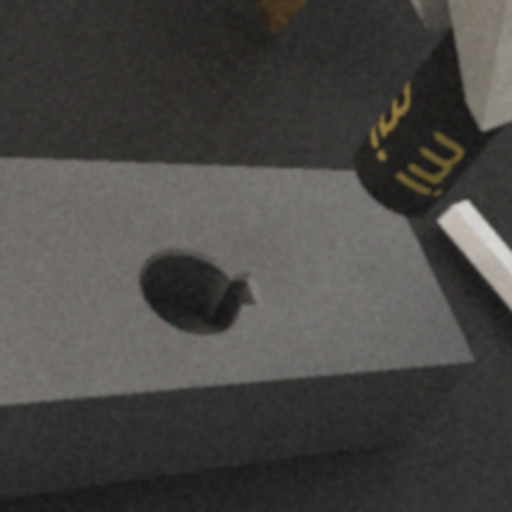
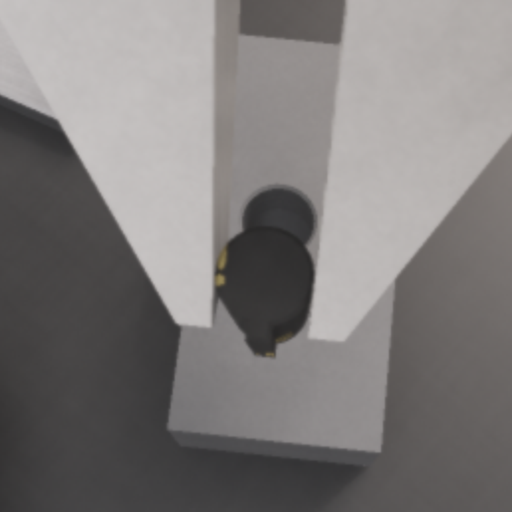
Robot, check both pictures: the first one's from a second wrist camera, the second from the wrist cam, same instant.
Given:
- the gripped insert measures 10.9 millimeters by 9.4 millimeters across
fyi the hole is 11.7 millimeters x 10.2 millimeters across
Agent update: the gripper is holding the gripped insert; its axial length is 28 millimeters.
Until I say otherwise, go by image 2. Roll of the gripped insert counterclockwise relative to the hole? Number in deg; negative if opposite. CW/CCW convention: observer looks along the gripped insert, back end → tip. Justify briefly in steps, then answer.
Across its tip, its midline runs from (235, 302) to (305, 309)
Matched to the hole, that would run from (235, 302) to (305, 309)
So it's rolled about 0°
Answer: 0
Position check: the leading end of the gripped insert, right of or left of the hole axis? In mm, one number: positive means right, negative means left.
-1.2
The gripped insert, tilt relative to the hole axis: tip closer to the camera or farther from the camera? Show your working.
Tip at (270, 305)
20 mm back along its center line: (266, 285)
If it were straight, that would be at (268, 254)
The difference has a component of 30.5 px closer to the camera
At about 9.52 px/mm, that's 30.5 / 9.52 = 3.2 mm
Its back end leans asin(3.2 / 20) = 9° that way, so its tip points farther from the camera
Answer: farther
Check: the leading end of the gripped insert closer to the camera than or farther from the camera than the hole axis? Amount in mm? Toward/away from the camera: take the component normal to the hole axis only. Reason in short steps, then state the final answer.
Image 2: tip at (270, 305), hole at (277, 221)
Image 1: tip at (390, 184), hole at (194, 291)
Let g be the gap along the axis, d the offset away from image 2's camera, and s the offset to the right in image 2
s ≈ -1.2 mm
In image 2 it looks -10.2 mm out along the axis: 0.34 g + 0.94 d + 0.01 s = -10.2
In image 1 it looks 18.5 mm out along the axis: 0.68 g - 0.52 d + 0.51 s = 18.5
Solving: g = 15.5 mm, d = -16.5 mm
Answer: closer, 16.5 mm
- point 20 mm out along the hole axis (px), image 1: (262, 153)
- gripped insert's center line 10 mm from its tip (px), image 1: (447, 114)
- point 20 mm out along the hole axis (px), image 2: (277, 163)
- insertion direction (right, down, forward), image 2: [-0.01, 0.27, 0.96]
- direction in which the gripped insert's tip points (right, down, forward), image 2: [0.00, 0.11, 0.99]
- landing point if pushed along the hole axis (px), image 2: (272, 335)
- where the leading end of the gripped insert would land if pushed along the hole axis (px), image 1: (331, 278)
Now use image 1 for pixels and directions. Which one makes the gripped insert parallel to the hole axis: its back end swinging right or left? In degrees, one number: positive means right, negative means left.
-7
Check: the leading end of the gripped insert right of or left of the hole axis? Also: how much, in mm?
right, 11.6 mm
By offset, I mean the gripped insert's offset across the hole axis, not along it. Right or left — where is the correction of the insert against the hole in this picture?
Left
